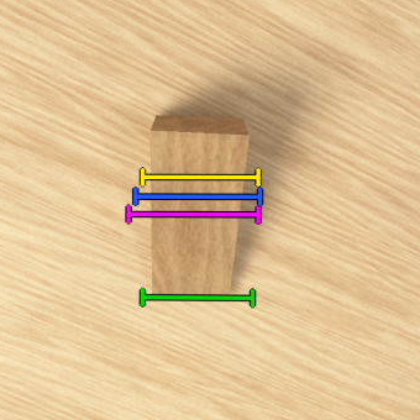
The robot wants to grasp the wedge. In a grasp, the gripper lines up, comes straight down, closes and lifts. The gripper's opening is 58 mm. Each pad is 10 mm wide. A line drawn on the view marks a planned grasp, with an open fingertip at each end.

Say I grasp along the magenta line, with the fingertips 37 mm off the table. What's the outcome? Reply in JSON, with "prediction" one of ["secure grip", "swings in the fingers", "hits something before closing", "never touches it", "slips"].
{"prediction": "never touches it"}
